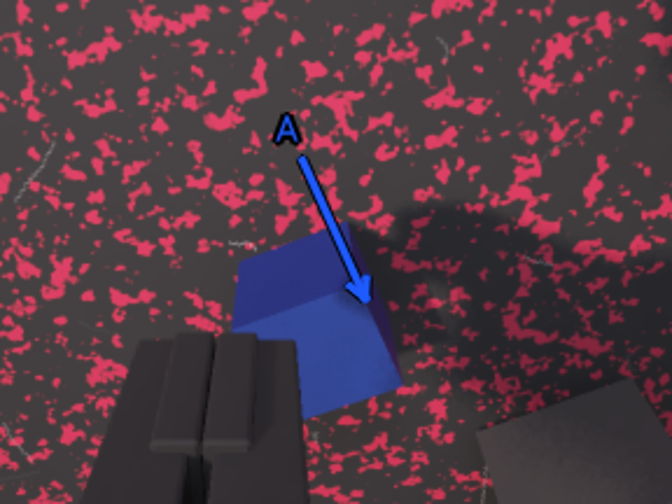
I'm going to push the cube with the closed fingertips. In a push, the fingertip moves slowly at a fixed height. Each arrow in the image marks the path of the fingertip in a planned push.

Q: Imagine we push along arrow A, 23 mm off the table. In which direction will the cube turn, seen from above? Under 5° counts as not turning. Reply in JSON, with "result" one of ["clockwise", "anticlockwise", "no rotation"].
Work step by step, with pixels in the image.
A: The push goes from (302, 159) to (365, 298).
In the image, it goes mostly down.
The center of mass is at (316, 320). Projected to the push's height, it's at (318, 338).
The push's line passes right of the center of mass.
Pushing down, right of the center of mass, turns it clockwise.
Answer: {"result": "clockwise"}
